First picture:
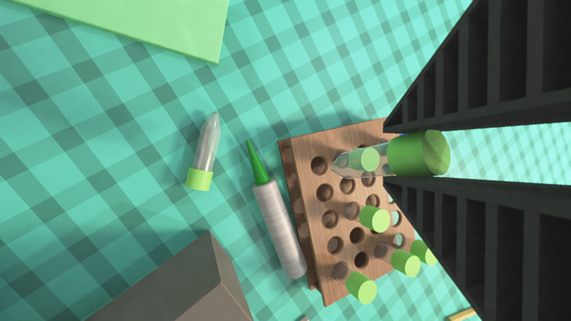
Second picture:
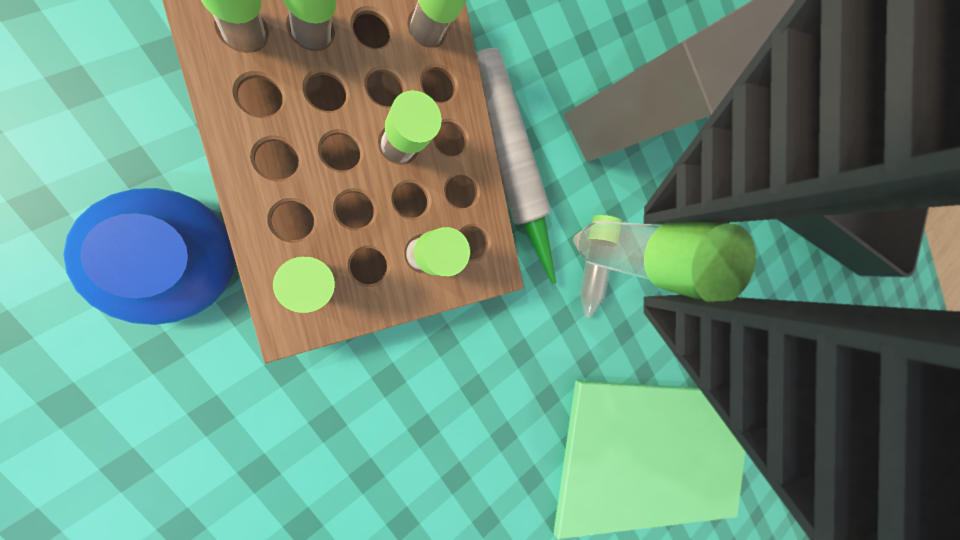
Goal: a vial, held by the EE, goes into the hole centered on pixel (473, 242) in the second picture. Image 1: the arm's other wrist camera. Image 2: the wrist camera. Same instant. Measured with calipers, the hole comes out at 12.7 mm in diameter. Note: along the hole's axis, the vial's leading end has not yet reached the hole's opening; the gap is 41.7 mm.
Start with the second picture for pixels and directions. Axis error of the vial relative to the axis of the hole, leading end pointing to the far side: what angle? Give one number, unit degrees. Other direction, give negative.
6
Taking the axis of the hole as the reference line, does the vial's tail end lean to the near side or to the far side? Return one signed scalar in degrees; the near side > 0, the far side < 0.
6
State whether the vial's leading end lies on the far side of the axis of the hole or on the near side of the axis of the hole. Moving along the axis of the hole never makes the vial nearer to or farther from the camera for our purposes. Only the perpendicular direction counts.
far side
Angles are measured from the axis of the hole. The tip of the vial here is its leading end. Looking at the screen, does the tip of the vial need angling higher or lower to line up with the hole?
Lower
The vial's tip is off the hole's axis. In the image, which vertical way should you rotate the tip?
Down
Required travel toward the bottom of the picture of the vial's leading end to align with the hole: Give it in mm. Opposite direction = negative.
-2.8
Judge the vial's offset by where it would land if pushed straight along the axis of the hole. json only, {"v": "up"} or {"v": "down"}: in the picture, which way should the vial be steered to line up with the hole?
{"v": "up"}
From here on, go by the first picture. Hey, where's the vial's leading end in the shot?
[332, 167]
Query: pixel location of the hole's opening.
[319, 165]
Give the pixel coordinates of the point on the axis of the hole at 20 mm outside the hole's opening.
[336, 166]
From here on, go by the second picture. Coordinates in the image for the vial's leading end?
[577, 239]
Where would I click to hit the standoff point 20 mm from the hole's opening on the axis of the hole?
[495, 239]
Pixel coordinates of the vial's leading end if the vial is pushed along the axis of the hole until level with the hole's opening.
[514, 245]
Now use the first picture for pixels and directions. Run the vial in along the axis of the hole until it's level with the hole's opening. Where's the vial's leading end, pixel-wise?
[296, 164]
